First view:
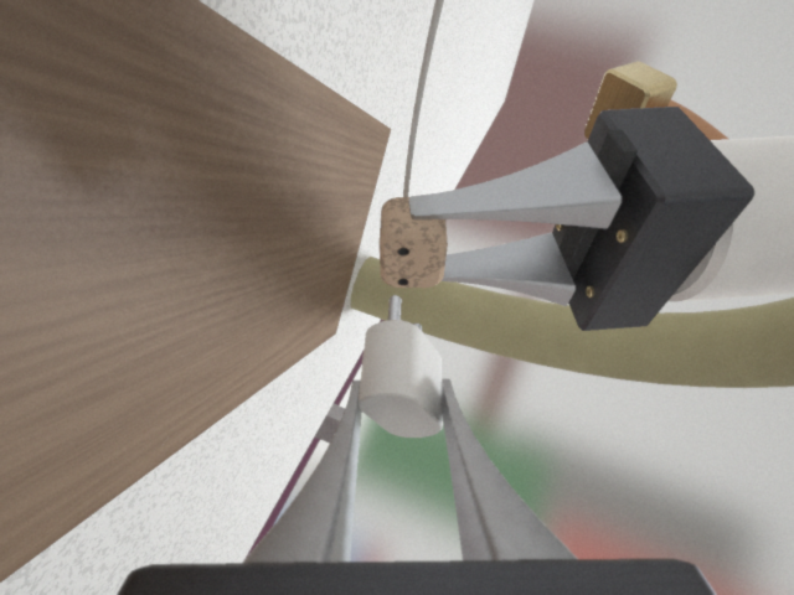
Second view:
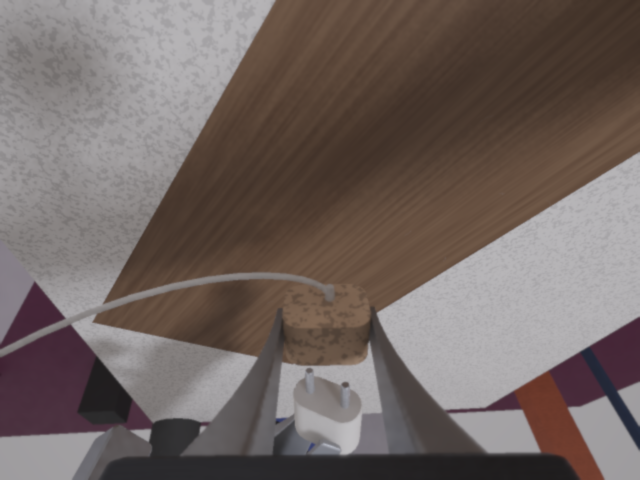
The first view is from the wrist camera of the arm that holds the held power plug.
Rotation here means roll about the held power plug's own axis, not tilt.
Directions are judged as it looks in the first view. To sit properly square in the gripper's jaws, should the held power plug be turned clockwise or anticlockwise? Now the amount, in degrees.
Clockwise, 25.7°

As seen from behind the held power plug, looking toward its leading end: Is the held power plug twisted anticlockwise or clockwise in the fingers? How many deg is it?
Anticlockwise, 25.7°

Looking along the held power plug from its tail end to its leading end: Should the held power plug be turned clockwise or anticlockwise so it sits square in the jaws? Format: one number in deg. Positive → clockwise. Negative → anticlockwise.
25.7

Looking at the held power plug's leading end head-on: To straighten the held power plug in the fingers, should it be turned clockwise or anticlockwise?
Anticlockwise
